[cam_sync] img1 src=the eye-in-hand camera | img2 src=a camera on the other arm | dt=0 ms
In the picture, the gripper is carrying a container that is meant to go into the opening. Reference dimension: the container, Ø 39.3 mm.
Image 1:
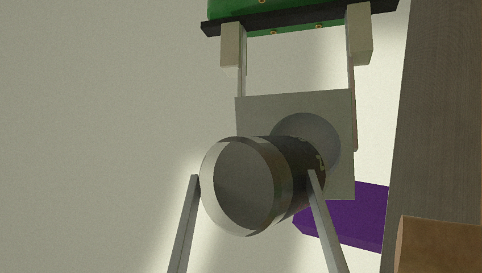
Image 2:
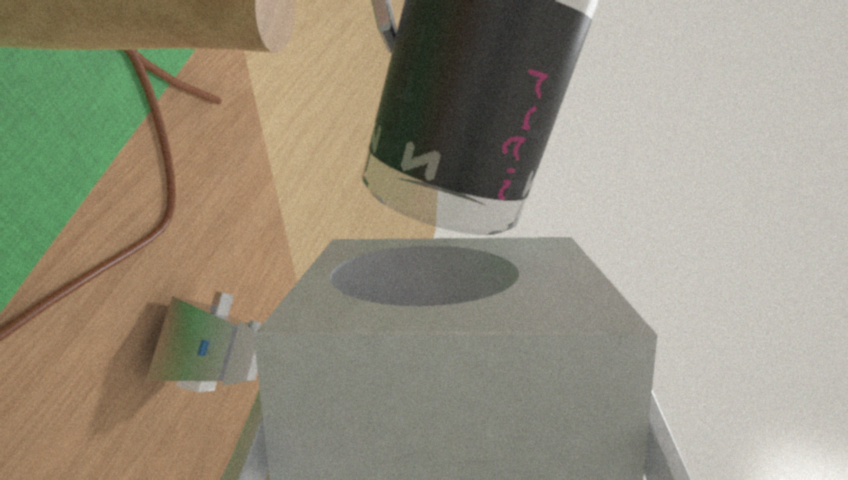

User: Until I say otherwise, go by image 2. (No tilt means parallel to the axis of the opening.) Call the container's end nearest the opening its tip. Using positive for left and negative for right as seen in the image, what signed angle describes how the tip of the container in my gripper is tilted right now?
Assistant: 17°

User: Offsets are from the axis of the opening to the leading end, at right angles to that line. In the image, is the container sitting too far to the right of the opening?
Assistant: Yes

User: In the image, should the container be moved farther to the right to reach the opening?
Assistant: No

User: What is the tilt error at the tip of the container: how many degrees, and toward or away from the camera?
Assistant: 6° away from the camera

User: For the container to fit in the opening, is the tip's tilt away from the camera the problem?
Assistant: Yes

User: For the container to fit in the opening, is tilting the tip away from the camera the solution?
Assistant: No

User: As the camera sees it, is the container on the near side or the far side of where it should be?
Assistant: the far side

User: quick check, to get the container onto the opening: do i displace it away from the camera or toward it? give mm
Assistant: toward the camera, 10.4 mm

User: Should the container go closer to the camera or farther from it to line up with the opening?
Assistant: Closer
